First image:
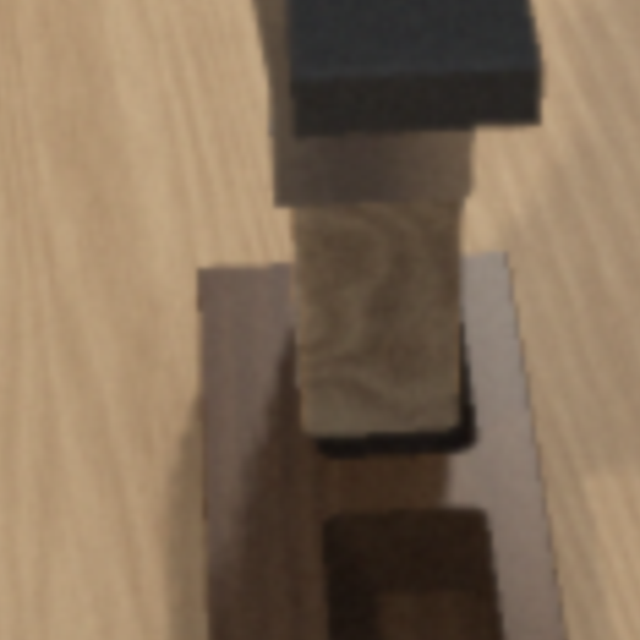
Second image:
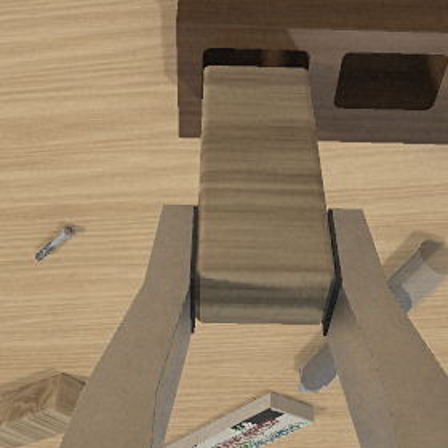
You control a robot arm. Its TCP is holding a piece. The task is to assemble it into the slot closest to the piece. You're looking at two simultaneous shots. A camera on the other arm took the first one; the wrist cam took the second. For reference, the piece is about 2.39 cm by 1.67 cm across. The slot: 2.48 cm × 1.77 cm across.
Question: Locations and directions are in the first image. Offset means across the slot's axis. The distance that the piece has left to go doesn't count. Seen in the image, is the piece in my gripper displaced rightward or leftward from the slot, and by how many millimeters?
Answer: Leftward, 2 mm
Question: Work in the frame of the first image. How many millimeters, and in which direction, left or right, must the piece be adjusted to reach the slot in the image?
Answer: 2 mm, right
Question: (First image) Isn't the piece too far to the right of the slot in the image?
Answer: No
